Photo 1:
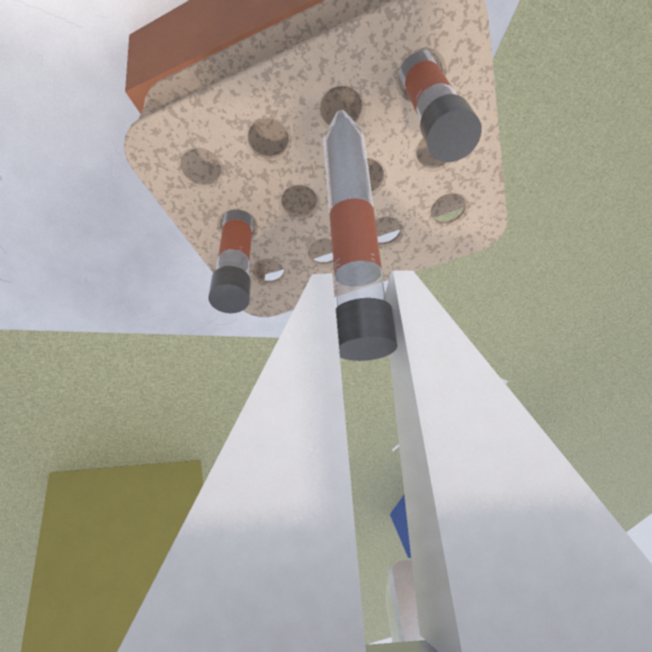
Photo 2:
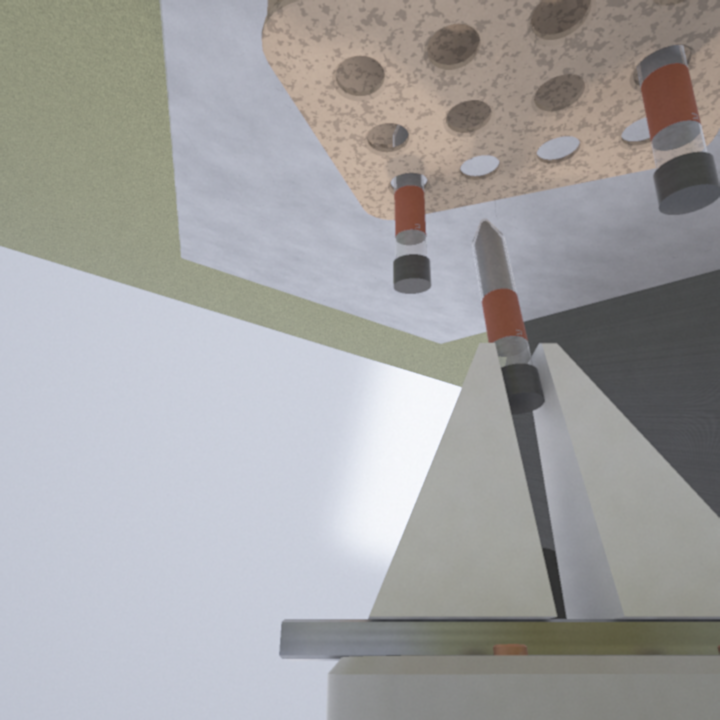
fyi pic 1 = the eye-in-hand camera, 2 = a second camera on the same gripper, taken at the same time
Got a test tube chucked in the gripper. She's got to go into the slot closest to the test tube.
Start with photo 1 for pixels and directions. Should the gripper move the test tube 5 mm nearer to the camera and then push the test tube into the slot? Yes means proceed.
No. That move goes the wrong way. Swing the test tube's back end 3.5° to the right and 16.2° nearer to the camera, pivoting on its tip. Move the test tube 5 mm further from the camera. Then slide it straight in.
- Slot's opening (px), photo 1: (341, 109)
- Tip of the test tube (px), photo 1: (340, 114)
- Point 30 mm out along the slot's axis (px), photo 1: (352, 163)
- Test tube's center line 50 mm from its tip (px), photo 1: (359, 287)
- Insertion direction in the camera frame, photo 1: [-0.06, -0.74, 0.67]
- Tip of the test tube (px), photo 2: (484, 221)
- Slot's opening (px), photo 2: (480, 170)
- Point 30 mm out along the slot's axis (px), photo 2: (487, 258)
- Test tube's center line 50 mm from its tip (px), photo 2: (510, 356)
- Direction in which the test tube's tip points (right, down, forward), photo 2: [0.00, -0.85, 0.53]
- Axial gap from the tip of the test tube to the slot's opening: 15 mm
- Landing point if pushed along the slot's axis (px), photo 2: (480, 180)
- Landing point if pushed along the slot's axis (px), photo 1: (336, 90)
